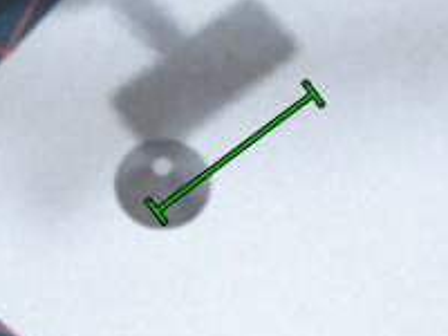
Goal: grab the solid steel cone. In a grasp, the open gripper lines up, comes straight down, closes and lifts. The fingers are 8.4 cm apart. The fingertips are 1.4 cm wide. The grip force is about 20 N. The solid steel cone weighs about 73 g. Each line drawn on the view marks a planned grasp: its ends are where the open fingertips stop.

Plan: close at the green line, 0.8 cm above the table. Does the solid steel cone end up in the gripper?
No
